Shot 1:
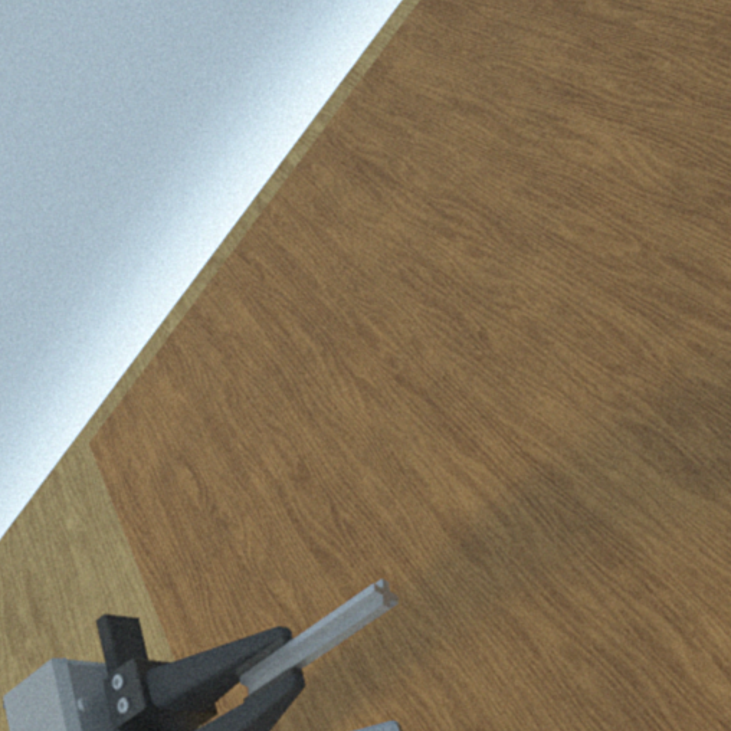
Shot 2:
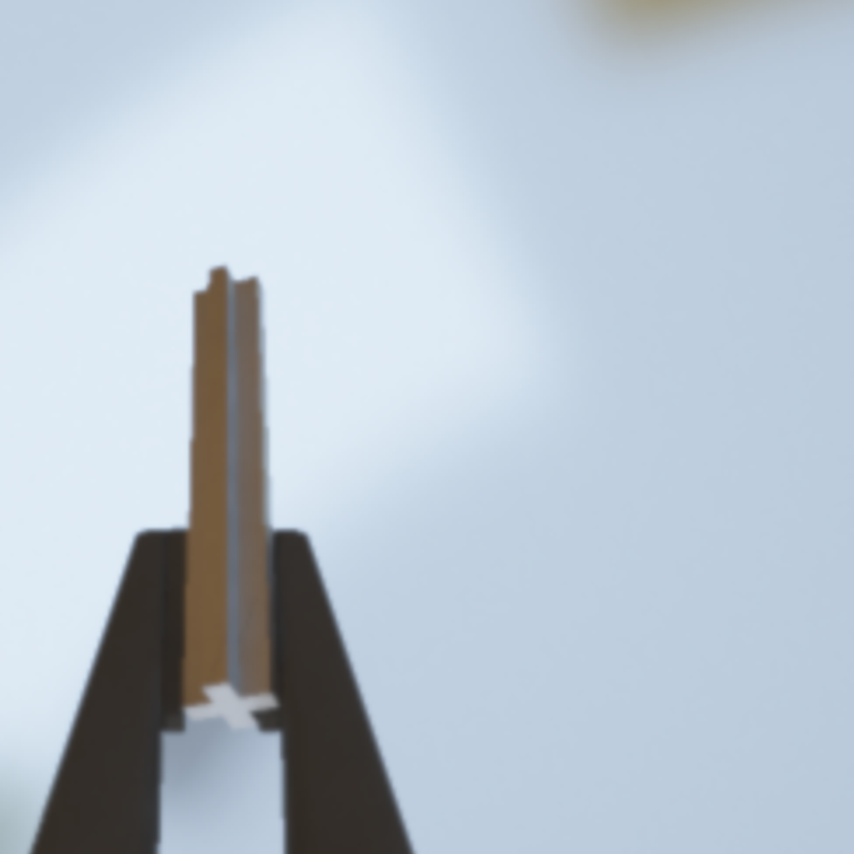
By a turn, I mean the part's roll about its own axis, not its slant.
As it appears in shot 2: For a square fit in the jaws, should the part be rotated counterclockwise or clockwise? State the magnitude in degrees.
Clockwise, 20°
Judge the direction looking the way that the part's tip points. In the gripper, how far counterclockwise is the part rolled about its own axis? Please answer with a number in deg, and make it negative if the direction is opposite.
20
